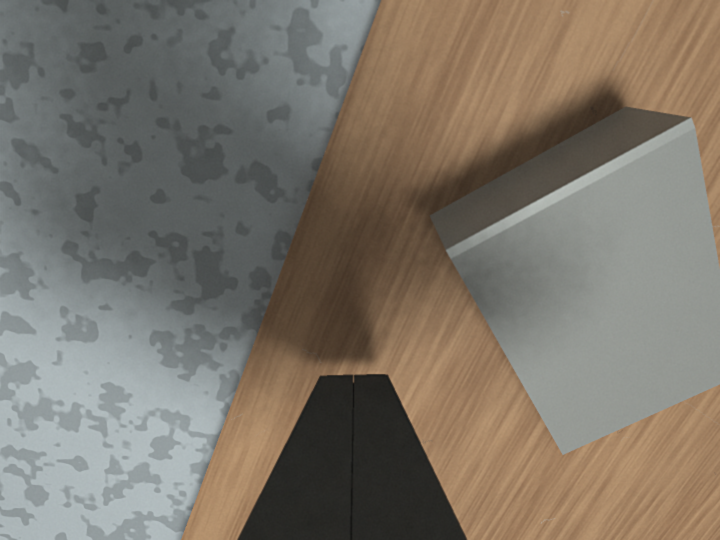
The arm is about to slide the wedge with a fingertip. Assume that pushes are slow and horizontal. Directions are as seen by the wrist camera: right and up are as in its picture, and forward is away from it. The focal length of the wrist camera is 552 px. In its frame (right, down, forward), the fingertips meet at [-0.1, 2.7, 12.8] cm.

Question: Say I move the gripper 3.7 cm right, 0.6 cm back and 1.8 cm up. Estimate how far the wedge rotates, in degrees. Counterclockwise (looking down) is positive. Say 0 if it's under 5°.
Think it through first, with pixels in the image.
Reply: The push goes from [354, 385] to [523, 311].
In the image, it goes mostly right.
The center of mass is at [586, 277]. Projected to the push's height, it's at [591, 281].
The push's line passes through the center of mass.
Pushing right, through the center of mass, slides it with almost no turn.
Answer: 0
